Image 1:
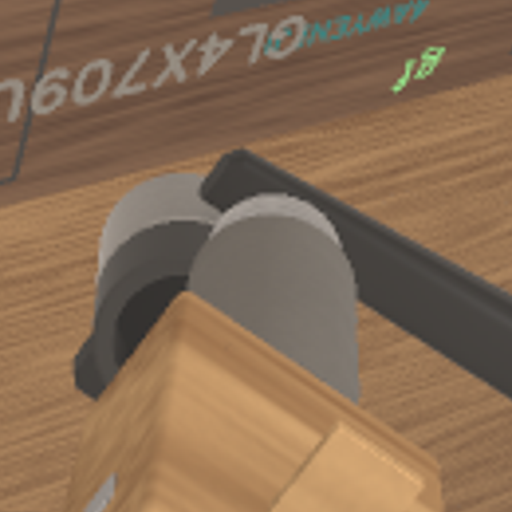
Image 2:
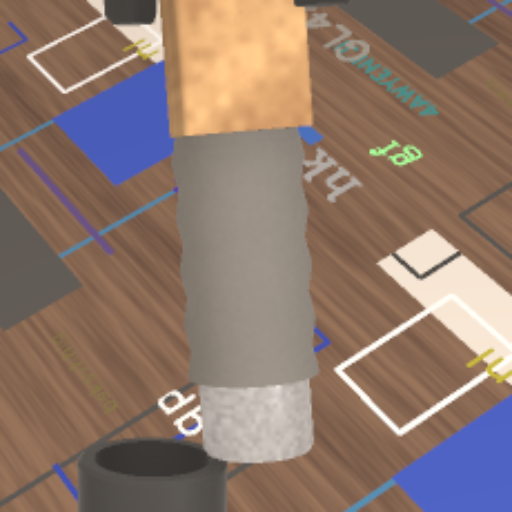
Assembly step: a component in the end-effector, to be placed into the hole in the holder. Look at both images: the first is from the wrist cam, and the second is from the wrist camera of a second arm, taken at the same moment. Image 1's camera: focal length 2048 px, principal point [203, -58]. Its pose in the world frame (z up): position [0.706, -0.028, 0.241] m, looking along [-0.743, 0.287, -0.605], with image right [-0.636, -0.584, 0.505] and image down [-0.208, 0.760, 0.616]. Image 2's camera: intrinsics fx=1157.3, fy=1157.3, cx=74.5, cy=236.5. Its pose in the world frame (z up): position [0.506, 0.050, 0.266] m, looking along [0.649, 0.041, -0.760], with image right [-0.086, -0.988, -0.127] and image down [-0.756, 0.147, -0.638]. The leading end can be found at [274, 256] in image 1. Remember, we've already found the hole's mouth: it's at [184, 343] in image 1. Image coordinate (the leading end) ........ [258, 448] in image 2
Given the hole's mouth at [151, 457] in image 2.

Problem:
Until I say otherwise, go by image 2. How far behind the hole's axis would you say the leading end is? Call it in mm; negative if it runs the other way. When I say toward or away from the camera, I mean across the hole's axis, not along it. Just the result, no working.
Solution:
-0.2

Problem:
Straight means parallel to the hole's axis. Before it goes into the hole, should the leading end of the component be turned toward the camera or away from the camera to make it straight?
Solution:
away

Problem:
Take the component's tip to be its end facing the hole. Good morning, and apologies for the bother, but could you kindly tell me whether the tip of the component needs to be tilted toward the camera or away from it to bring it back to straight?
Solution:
Away

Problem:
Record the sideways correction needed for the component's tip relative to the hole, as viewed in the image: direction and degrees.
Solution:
Left, 4°

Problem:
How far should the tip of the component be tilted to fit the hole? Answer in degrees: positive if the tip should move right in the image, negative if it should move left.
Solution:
-4°
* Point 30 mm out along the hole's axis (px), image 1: [188, 504]
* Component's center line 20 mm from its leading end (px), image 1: [267, 356]
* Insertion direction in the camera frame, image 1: [-0.02, -0.20, 0.98]
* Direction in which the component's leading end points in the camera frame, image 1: [0.06, -0.23, 0.97]
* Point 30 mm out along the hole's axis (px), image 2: [151, 180]
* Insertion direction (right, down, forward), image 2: [0.01, 0.99, 0.12]
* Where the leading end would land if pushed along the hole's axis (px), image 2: [258, 461]
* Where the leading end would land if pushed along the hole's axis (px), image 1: [273, 250]
